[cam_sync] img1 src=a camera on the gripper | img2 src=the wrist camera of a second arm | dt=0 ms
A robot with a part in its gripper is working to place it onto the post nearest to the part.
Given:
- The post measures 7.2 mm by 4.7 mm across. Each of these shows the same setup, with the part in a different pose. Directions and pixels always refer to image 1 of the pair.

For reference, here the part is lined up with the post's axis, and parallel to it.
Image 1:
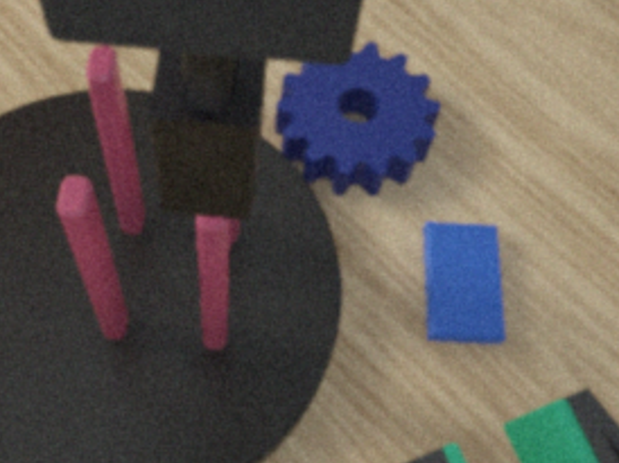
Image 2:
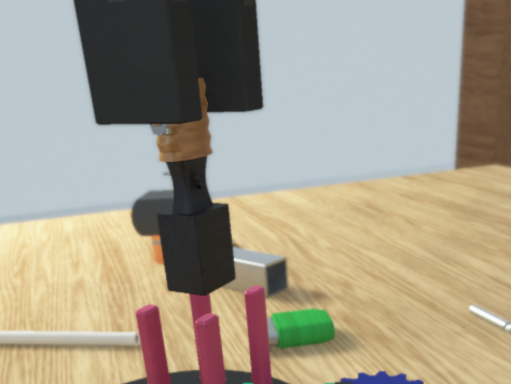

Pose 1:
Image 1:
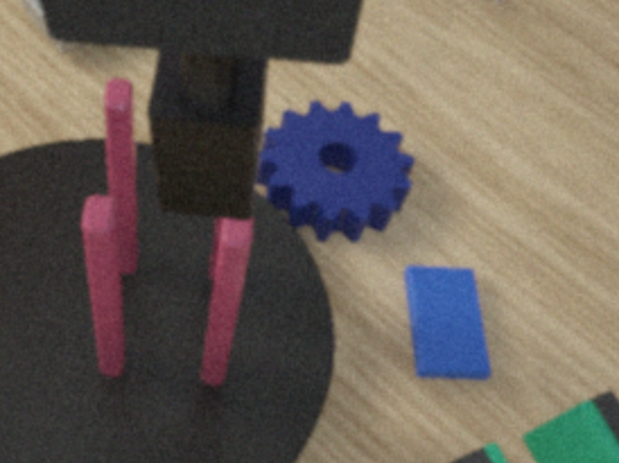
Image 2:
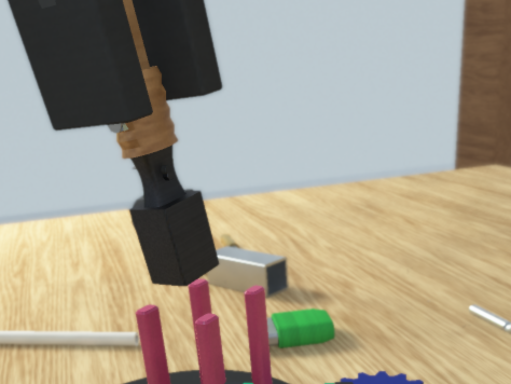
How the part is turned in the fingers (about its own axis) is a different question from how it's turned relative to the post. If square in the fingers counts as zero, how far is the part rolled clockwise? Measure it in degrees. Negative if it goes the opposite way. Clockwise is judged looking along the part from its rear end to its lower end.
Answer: +1
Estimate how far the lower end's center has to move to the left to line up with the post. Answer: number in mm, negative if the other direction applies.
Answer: -4.8
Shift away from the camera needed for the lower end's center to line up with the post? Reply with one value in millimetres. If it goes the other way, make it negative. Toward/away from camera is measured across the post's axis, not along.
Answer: +0.5
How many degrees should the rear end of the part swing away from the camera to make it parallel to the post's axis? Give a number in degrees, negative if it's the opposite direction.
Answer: +7
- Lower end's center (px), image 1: (212, 171)
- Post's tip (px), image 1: (237, 225)
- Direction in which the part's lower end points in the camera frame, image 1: [0.00, 0.34, 0.94]

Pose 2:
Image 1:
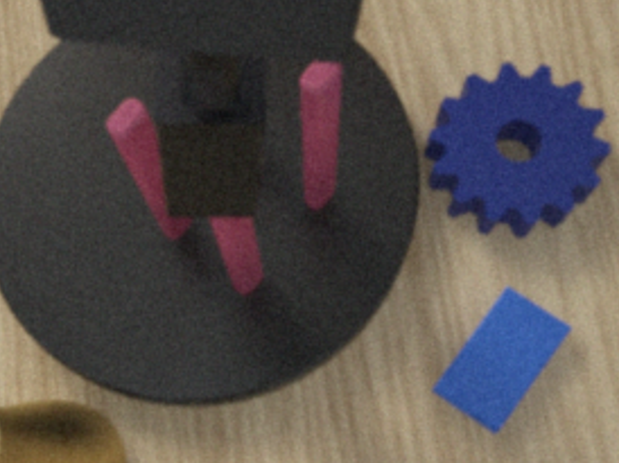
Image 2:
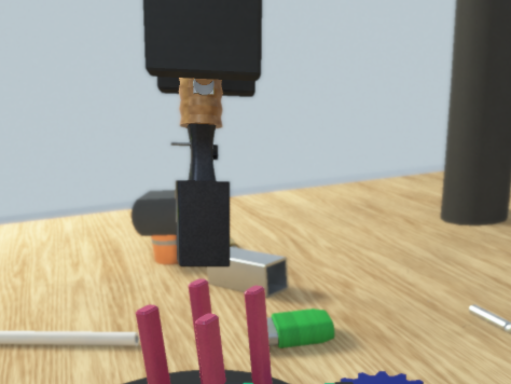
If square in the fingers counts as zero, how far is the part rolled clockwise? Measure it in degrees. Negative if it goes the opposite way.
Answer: -6
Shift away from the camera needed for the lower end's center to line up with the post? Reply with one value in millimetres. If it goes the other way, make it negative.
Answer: +4.8
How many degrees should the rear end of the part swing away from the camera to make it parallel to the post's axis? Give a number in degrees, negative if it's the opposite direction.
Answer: -7
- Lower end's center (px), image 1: (212, 171)
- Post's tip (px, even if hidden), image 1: (222, 188)
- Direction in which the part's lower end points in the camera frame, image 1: [0.00, 0.34, 0.94]

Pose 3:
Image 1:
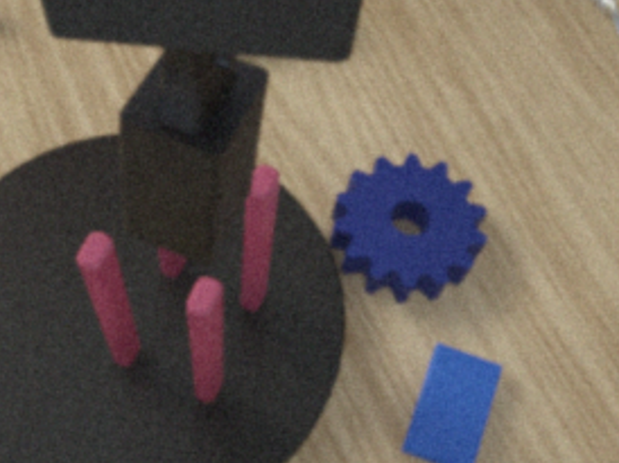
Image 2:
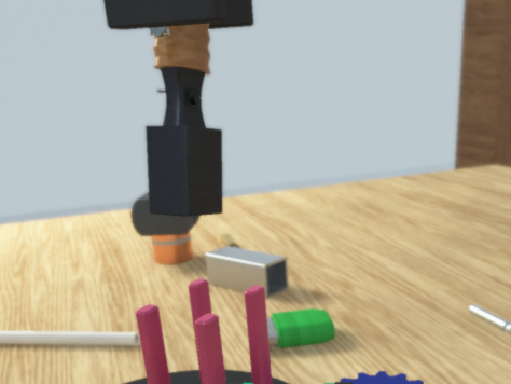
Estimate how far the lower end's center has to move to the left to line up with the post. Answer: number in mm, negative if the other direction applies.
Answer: -1.6
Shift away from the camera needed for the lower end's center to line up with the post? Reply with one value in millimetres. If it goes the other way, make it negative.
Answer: +1.0
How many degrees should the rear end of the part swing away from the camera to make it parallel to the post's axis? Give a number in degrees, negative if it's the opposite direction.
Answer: -8
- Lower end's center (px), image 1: (189, 211)
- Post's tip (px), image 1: (204, 294)
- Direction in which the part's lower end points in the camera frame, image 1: [-0.07, 0.48, 0.88]
